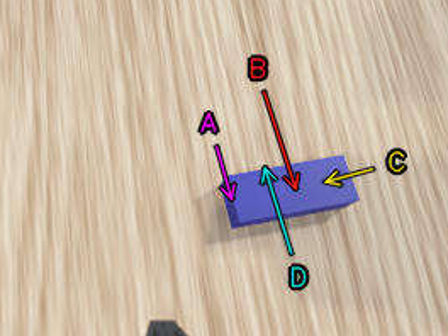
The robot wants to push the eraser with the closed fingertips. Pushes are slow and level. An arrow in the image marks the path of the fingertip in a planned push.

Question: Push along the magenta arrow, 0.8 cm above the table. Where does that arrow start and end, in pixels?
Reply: From [216, 146] to [231, 198]

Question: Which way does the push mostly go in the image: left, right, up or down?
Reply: down

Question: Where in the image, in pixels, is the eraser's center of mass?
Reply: [287, 192]

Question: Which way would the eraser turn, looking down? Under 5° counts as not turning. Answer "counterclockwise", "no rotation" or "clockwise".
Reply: counterclockwise
